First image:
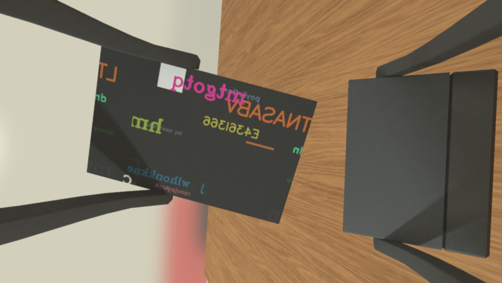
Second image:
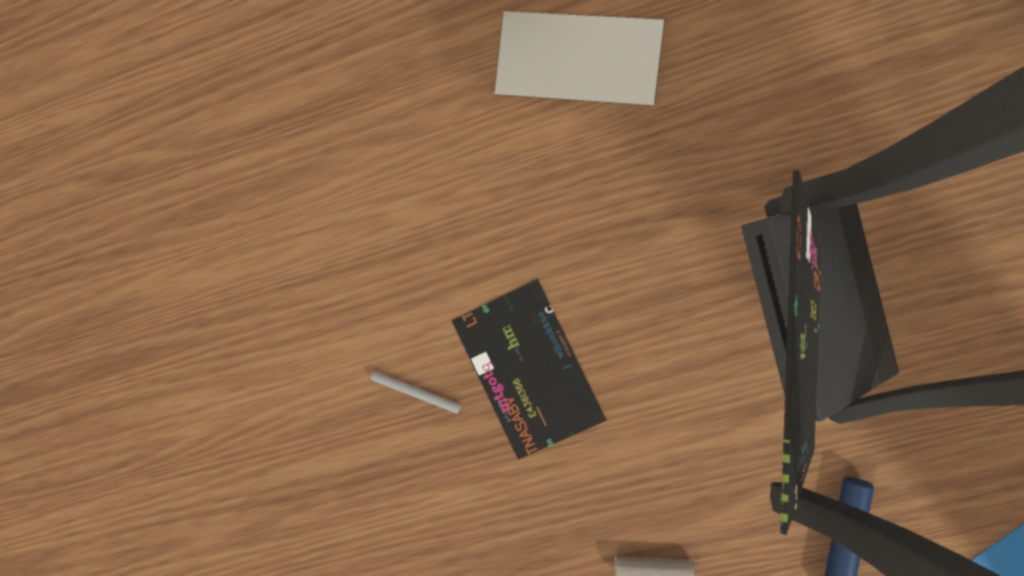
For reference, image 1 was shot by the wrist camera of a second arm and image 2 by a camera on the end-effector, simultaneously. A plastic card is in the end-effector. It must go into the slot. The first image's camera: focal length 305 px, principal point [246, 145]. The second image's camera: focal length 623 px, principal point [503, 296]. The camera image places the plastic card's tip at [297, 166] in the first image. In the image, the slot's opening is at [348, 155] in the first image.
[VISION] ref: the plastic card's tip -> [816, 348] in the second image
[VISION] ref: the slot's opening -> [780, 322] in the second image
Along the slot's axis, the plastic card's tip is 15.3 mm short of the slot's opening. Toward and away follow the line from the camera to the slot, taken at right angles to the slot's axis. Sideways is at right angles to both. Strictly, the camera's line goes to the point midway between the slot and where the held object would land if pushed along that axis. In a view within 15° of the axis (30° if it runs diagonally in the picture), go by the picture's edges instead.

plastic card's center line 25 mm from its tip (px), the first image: [237, 150]
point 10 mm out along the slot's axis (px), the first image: [325, 154]
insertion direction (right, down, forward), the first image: [0.84, 0.04, -0.54]
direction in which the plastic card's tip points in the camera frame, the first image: [0.97, 0.26, -0.01]
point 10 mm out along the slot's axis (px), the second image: [760, 330]
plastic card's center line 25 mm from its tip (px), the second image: [811, 348]
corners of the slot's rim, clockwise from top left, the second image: [754, 236], [761, 235], [805, 407], [798, 407]
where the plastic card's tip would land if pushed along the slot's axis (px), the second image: [846, 332]
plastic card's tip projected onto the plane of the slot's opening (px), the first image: [334, 169]

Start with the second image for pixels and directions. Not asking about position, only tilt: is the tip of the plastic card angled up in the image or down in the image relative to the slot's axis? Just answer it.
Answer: down

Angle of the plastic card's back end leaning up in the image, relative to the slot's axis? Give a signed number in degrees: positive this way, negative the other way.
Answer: 2.6

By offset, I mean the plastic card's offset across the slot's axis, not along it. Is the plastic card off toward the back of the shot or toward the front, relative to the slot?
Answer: Toward the front

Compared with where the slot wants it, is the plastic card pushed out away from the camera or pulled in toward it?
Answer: Pulled in

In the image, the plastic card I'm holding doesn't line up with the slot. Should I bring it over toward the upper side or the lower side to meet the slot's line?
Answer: upper

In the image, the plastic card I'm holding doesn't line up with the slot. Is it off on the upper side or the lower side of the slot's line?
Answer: lower

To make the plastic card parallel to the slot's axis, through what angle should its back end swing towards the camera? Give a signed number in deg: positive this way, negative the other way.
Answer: -33.8

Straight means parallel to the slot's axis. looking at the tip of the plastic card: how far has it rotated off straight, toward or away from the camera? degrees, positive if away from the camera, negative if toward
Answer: +33.8°

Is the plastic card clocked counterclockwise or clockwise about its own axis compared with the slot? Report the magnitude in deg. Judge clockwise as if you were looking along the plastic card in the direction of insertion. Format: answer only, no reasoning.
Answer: 10.5 degrees clockwise

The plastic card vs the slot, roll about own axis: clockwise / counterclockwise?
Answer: clockwise

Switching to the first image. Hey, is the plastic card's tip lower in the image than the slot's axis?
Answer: yes
